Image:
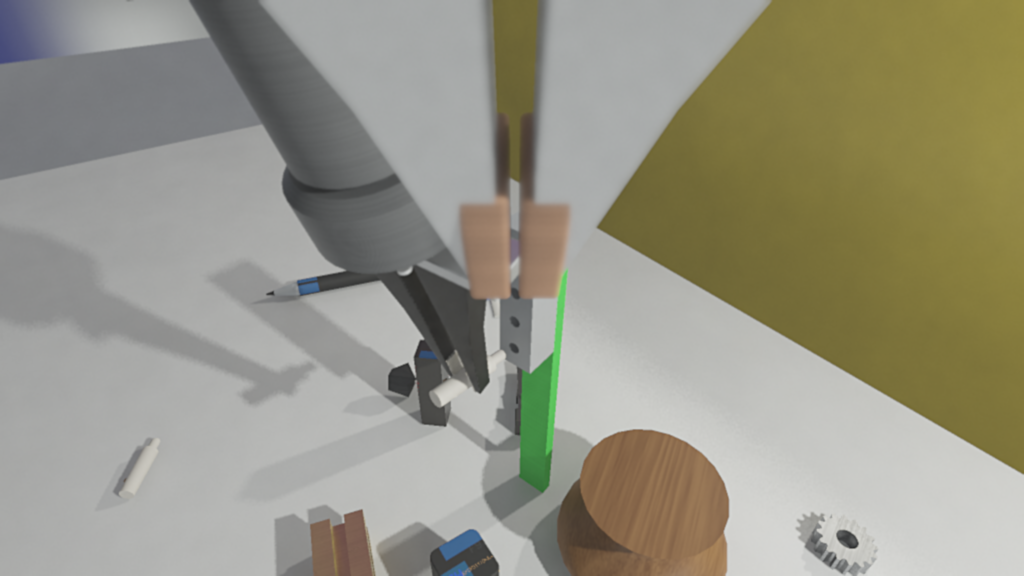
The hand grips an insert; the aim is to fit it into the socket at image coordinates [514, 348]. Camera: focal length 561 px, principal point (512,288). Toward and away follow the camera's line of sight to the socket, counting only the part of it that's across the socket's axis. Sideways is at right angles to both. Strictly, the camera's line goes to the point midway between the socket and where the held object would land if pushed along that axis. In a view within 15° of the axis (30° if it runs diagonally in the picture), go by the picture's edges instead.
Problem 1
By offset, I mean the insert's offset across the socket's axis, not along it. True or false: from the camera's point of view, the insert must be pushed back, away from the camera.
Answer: False
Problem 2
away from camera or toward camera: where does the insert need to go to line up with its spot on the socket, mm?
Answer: toward camera, 7.9 mm
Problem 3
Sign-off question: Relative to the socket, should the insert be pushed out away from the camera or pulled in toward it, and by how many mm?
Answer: In toward the camera, 7.9 mm
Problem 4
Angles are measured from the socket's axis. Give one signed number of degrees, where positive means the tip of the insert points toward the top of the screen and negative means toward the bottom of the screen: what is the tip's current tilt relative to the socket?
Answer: -6
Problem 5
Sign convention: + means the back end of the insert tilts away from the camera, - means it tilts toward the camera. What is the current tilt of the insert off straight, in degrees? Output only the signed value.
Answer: +3
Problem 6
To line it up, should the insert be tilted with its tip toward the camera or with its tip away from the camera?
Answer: Tilt it 3° with its tip away from the camera.
